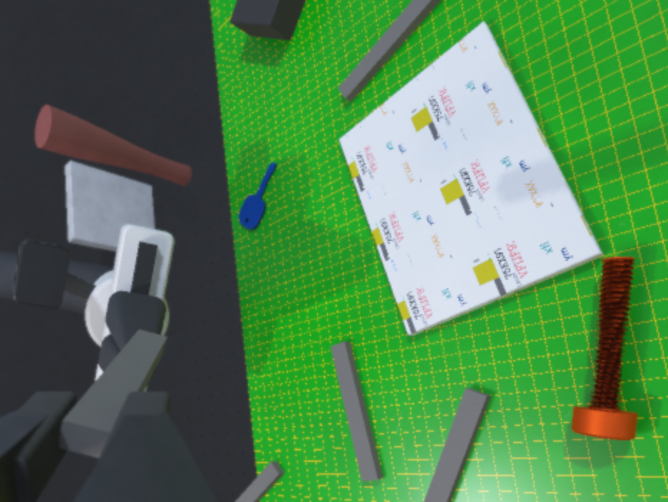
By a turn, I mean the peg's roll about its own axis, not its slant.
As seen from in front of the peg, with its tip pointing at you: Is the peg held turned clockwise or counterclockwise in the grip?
Counterclockwise
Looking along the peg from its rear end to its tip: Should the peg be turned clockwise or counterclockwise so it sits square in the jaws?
Counterclockwise
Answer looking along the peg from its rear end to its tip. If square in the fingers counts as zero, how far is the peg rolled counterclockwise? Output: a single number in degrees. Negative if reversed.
-14.3
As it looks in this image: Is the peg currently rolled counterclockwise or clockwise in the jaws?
Clockwise
